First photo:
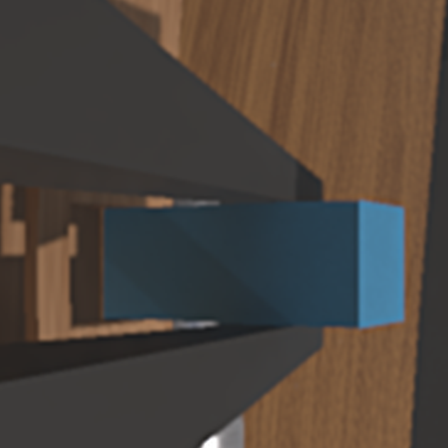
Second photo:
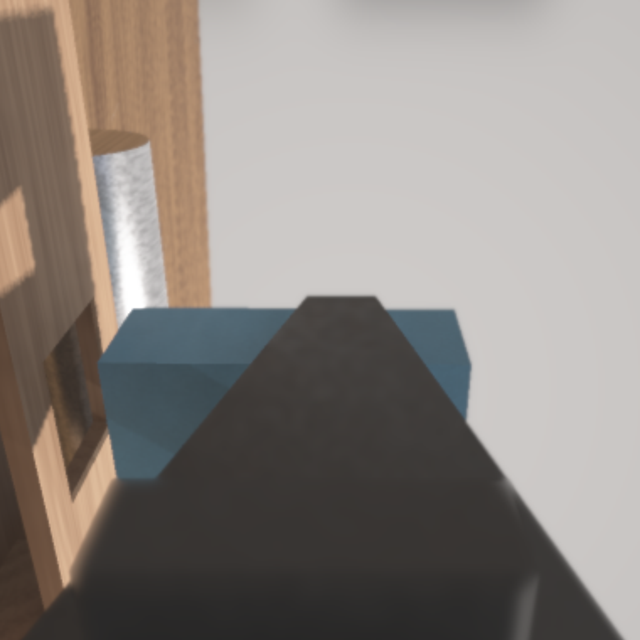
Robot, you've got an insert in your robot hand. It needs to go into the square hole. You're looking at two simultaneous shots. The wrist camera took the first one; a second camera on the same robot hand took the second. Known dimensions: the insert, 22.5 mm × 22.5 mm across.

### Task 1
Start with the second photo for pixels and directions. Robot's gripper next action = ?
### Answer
It's lined up and straight, so slide it straight in.
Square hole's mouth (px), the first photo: (109, 265)
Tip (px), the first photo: (136, 263)
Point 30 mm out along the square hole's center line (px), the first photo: (221, 265)
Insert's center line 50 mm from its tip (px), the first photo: (343, 264)
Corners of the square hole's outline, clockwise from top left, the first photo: (71, 203), (143, 210), (143, 319), (71, 326)
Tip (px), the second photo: (125, 391)
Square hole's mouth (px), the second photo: (83, 396)
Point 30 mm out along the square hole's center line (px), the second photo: (256, 397)
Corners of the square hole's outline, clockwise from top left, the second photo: (93, 300), (113, 421), (72, 499), (44, 364)
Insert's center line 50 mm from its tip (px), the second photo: (411, 393)
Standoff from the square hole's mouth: 7.0 mm
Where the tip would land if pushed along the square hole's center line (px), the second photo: (85, 391)
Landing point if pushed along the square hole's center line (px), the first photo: (112, 263)
